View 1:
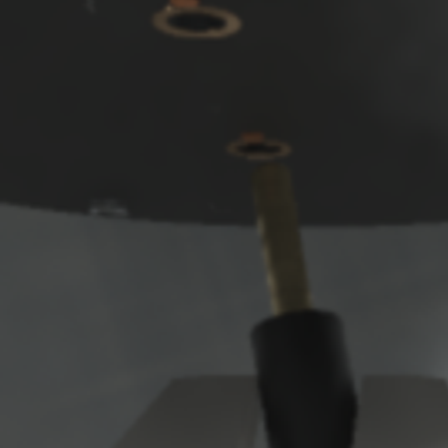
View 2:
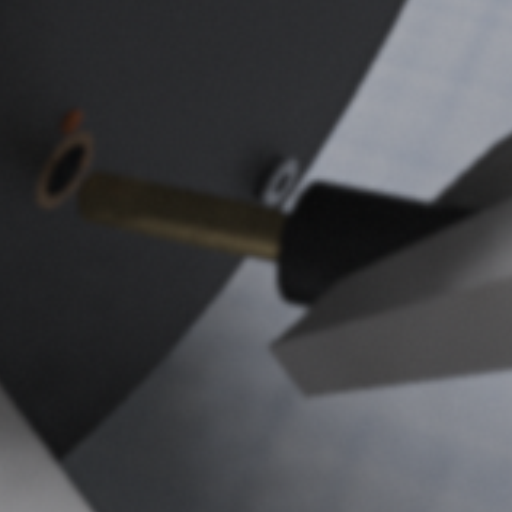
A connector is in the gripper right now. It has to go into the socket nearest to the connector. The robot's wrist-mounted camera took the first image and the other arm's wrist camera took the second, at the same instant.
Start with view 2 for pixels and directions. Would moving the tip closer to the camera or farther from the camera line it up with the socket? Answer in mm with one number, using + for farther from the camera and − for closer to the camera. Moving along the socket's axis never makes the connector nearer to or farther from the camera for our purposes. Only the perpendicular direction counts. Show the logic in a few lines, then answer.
View 2: tip at (85, 194), socket at (65, 170)
View 1: tip at (268, 169), socket at (259, 148)
Let g be the gap along the axis, d the offset away from view 2's camera, and s the offset downward in view 2
s ≈ 0.8 mm
In view 2 it looks 2.3 mm out along the axis: 0.91 g + 0.42 d = 2.3
In view 1 it looks 1.0 mm across the axis (right is positive): 0.71 d - 0.7 s = 1.0
Solving: g = 1.5 mm, d = 2.2 mm
=> -2.2
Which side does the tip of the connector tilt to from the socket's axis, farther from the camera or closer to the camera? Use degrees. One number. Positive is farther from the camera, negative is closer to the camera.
5
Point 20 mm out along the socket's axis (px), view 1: (260, 345)
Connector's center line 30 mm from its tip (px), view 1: (316, 442)
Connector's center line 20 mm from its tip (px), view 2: (331, 247)
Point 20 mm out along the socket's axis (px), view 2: (282, 302)
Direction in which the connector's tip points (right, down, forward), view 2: [-0.77, -0.25, 0.59]
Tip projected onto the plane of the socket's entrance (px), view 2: (70, 184)
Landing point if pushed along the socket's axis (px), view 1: (268, 154)
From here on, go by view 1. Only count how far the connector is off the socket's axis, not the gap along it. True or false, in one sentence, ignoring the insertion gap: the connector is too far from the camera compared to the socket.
True, it is too far from the camera.
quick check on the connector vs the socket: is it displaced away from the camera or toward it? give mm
away from the camera, 2.0 mm
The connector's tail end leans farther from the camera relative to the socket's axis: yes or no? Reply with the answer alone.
No
